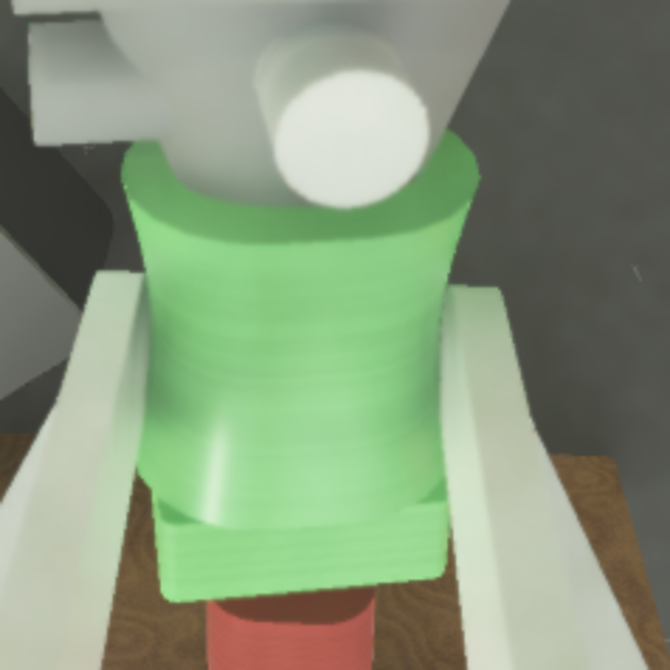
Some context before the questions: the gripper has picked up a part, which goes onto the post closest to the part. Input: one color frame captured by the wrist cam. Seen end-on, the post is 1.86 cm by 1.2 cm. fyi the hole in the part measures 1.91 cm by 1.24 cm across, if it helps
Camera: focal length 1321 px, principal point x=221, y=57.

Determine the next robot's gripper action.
Turn the part 11° clockwise, as seen from its tail end. Then guide it straight on.
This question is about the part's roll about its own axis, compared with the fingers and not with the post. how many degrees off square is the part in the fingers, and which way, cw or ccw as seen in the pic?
11° ccw
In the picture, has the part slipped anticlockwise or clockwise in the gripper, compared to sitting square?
anticlockwise
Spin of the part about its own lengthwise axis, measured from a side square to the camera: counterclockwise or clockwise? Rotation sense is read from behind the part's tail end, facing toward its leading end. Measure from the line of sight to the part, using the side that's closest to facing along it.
Counterclockwise
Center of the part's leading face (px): x=289, y=509
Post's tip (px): x=290, y=578
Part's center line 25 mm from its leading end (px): x=295, y=317
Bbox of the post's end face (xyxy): [206, 536, 375, 625]
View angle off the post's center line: 43°
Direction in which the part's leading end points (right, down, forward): [0.00, 0.90, 0.44]
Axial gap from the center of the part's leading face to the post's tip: 10.1 mm
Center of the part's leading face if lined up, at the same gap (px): x=291, y=508
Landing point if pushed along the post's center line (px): x=288, y=579
